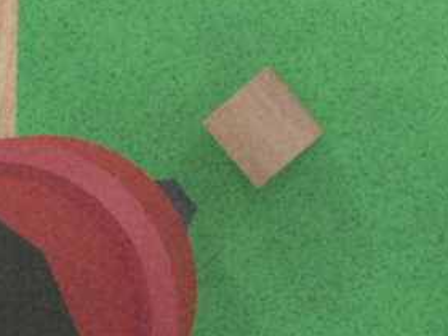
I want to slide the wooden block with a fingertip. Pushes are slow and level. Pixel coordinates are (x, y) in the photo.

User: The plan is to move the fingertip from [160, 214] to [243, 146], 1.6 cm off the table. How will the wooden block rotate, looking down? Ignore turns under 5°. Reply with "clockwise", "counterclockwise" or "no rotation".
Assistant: no rotation
